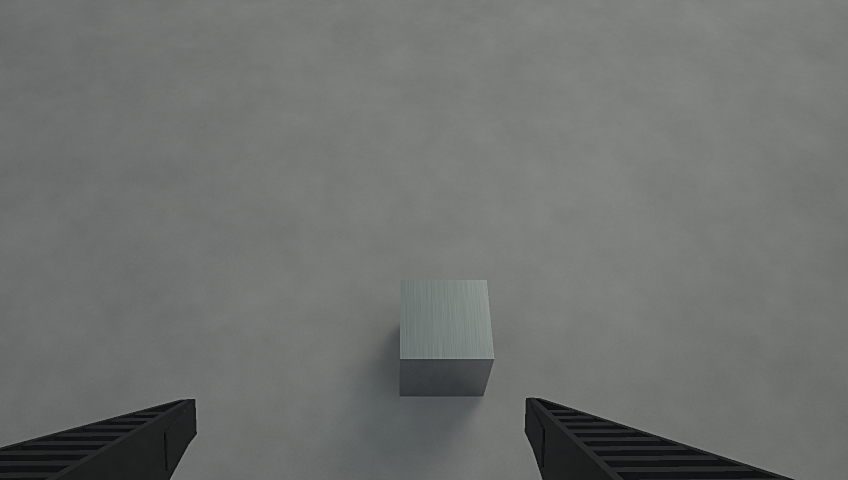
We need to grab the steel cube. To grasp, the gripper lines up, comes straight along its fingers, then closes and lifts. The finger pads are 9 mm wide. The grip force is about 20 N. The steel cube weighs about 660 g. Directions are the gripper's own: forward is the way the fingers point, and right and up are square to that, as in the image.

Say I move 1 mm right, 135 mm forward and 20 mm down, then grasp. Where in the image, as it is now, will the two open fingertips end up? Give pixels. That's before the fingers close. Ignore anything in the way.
(297, 336) and (468, 335)

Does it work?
No
